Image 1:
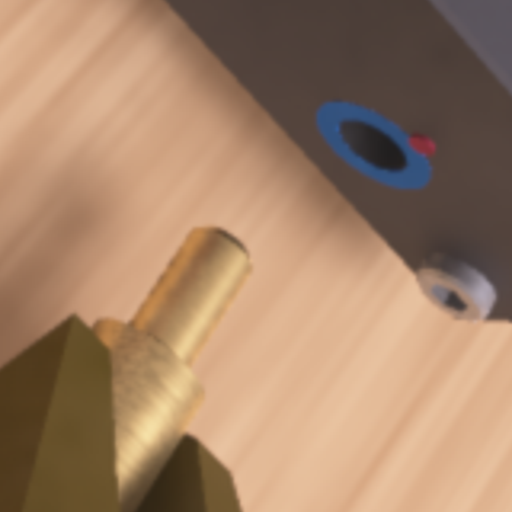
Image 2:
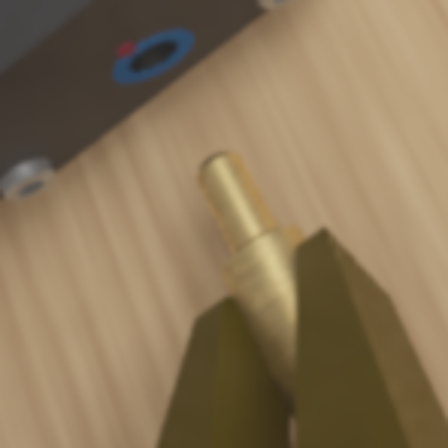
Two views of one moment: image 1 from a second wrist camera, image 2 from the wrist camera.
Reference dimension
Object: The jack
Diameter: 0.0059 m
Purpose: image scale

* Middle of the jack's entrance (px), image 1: (372, 145)
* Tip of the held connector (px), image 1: (226, 242)
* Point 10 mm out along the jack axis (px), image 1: (307, 248)
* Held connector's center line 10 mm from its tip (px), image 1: (156, 350)
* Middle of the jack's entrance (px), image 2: (153, 56)
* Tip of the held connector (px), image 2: (214, 160)
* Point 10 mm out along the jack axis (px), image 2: (194, 134)
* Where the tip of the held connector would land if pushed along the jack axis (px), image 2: (170, 75)
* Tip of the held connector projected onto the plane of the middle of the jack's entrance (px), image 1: (301, 130)

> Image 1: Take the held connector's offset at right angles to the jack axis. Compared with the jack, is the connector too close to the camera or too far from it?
Too far

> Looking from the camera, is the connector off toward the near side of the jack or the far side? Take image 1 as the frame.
Far side

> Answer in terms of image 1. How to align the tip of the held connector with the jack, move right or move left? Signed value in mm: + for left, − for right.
-5.1

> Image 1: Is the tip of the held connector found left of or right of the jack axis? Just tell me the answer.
Left

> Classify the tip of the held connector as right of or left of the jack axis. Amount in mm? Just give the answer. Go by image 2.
Right, 0.6 mm
